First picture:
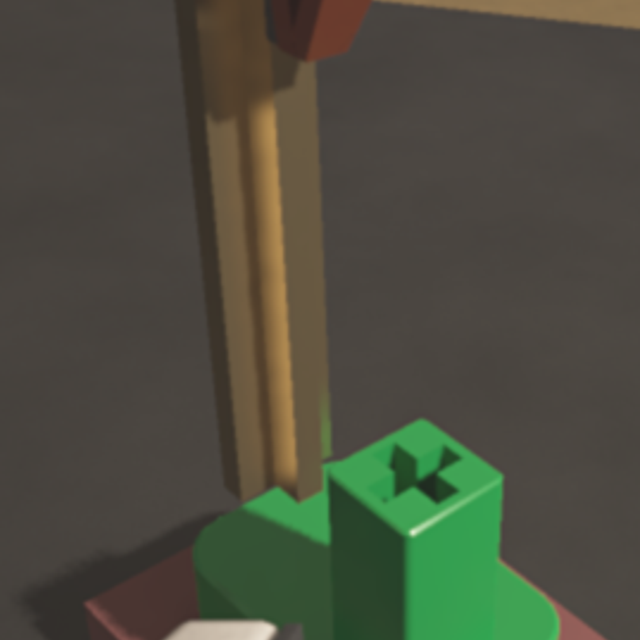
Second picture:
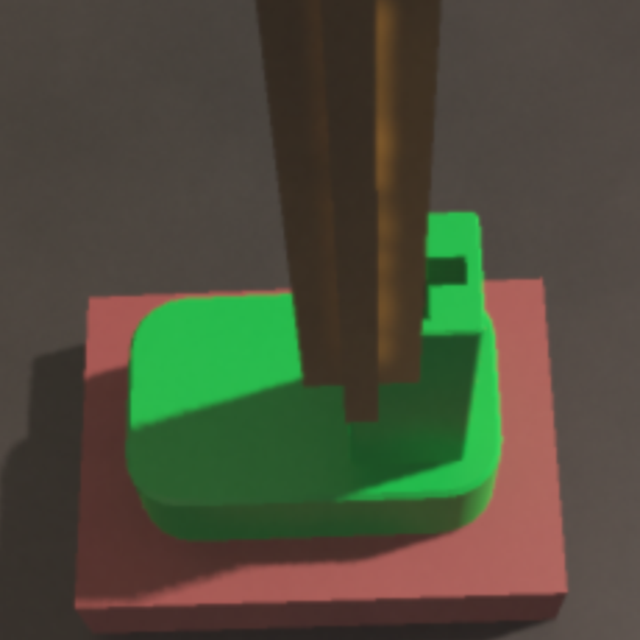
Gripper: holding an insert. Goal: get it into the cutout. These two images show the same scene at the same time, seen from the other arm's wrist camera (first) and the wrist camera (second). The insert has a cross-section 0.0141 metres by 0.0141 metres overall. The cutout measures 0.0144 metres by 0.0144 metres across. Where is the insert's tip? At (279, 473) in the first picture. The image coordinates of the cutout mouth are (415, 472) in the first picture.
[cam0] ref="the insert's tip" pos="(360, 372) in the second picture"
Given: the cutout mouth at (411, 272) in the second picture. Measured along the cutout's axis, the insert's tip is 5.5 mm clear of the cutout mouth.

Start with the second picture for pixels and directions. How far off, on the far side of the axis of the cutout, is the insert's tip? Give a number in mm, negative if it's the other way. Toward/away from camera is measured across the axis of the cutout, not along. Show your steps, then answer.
The second picture: leading end at (360, 372), cutout at (411, 272)
The first picture: leading end at (279, 473), cutout at (415, 472)
Let g be the gap along the axis, d the offset away from the second picture's camera, and s the offset to the right in the second picture
s ≈ -6.3 mm
In the second picture it looks -11.6 mm out along the axis: 0.58 g + 0.81 d + 0.03 s = -11.6
In the first picture it looks -18.0 mm across the axis (right is positive): 0.79 d + 0.62 s = -18.0
Solving: g = 5.2 mm, d = -17.8 mm
Final answer: -17.8
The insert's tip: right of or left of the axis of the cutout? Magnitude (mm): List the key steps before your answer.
Leading end at (360, 372), cutout at (411, 272)
Gap along the axis ≈ 5.5 mm
Pushed straight in, it lands at (361, 395)
Its miss has a component of 49.3 px left
Scale that way ≈ 7.77 px/mm
Offset = 49.3 / 7.77 = 6.3 mm
Final answer: 6.3 mm left
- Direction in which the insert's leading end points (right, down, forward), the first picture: [-0.10, 0.83, 0.55]
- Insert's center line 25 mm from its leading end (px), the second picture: (356, 240)
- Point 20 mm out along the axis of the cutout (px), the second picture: (416, 164)
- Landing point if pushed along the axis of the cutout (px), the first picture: (281, 504)
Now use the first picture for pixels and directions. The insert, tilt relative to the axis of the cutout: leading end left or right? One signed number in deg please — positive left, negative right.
0
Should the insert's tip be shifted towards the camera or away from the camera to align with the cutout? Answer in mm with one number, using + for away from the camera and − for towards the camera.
4.9
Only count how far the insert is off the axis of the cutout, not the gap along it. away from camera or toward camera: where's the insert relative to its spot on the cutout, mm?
toward camera, 4.9 mm
